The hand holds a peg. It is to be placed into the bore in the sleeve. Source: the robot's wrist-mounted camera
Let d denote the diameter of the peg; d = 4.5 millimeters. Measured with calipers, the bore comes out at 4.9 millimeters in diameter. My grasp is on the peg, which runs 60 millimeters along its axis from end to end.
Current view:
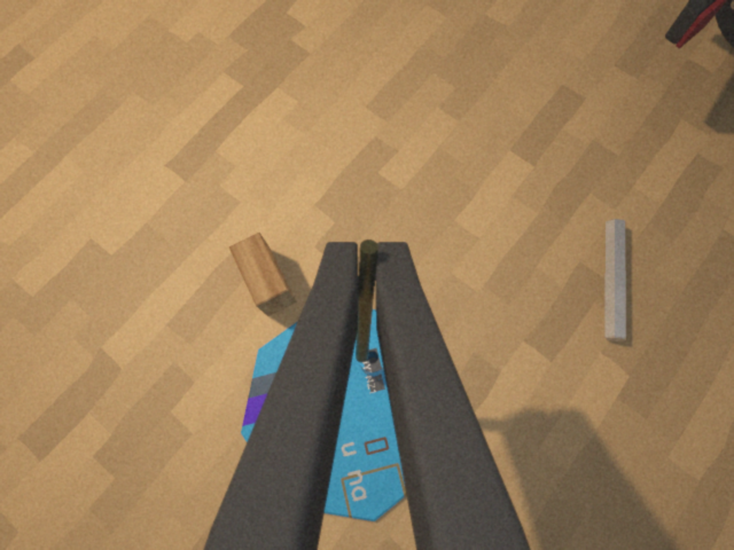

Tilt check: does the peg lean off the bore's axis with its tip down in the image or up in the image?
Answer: Down

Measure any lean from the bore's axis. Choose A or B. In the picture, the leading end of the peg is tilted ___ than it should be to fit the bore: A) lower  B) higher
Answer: A

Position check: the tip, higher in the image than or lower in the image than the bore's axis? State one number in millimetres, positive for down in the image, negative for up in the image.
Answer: +3

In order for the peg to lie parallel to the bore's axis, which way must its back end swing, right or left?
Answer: Left

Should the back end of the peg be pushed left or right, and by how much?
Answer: Left, 3°

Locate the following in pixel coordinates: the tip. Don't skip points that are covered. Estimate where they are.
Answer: (361, 356)

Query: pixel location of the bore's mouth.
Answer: (372, 356)

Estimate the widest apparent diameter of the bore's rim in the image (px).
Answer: 12

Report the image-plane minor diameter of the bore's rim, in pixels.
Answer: 12

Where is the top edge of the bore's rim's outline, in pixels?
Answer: (372, 350)

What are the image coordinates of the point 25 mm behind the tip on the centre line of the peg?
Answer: (364, 320)

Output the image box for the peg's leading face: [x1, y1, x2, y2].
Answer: [355, 350, 368, 362]

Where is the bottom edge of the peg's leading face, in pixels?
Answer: (361, 362)

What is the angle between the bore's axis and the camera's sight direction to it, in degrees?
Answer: 6

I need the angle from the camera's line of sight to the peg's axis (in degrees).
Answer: 26

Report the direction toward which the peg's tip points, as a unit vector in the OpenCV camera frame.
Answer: [-0.04, 0.58, 0.81]

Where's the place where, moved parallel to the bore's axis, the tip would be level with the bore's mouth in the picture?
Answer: (363, 363)
